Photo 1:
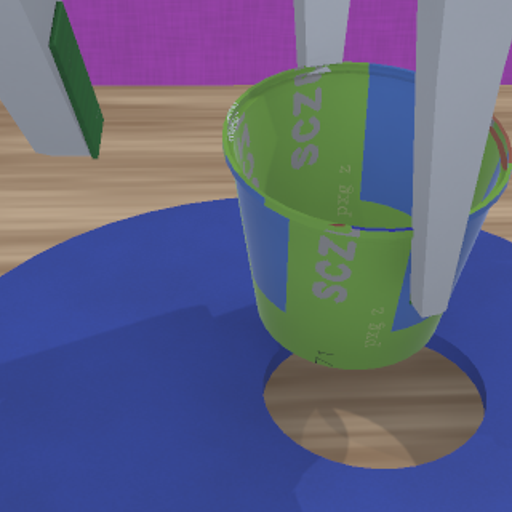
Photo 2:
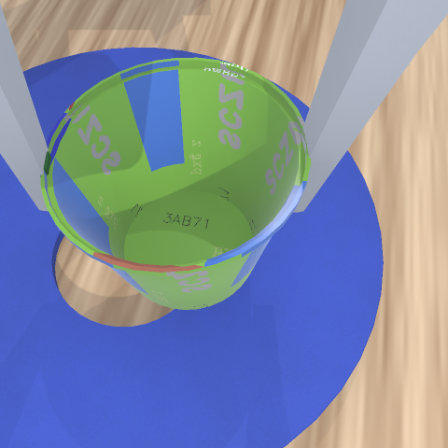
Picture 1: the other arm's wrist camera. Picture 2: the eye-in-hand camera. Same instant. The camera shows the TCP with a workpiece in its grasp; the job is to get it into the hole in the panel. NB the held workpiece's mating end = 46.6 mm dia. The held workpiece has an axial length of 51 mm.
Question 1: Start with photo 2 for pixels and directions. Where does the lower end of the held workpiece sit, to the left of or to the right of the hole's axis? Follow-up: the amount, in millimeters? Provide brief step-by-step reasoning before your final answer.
Leading end at [187, 245], hole at [126, 253]
Gap along the axis ≈ 9.7 mm
Pushed straight in, it lands at [186, 257]
Its miss has a component of 60.1 px right
Scale that way ≈ 2.73 px/mm
Offset = 60.1 / 2.73 = 22.0 mm
Answer: Right, 22.0 mm

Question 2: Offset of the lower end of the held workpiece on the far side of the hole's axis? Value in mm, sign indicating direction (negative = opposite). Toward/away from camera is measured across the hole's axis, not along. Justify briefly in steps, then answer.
Photo 2: leading end at [187, 245], hole at [126, 253]
Photo 1: leading end at [348, 302], hole at [374, 387]
Let g be the gap along the axis, d the offset away from photo 2's camera, and s the offset to the right in photo 2
s ≈ 22.0 mm
In photo 2 it looks -1.2 mm out along the axis: 0.45 g + 0.88 d - 0.14 s = -1.2
In photo 1 it looks 20.7 mm out along the axis: 0.76 g - 0.33 d + 0.56 s = 20.7
Solving: g = 9.8 mm, d = -2.9 mm
Answer: -2.9

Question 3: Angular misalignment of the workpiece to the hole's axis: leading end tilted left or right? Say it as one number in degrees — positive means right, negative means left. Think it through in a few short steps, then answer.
Leading end at [187, 245]
50 mm back along its center line: [171, 152]
If it were straight, that would be at [195, 152]
The difference has a component of 23.8 px left
At about 4.03 px/mm, that's 23.8 / 4.03 = 5.9 mm
Its rear end leans asin(5.9 / 50) = 7° that way, so its leading end points right
Answer: 7
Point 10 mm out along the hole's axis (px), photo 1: [377, 355]
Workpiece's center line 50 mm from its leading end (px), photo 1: [367, 143]
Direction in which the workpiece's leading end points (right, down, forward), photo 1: [-0.08, 0.79, 0.61]
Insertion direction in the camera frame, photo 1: [-0.05, 0.86, 0.51]
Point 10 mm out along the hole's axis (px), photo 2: [124, 241]
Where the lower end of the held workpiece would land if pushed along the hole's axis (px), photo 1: [346, 332]

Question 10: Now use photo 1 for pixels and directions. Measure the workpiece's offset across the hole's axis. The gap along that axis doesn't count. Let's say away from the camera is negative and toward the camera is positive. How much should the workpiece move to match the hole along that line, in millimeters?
+20.7 mm

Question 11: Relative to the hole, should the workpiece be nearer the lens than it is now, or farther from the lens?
Nearer
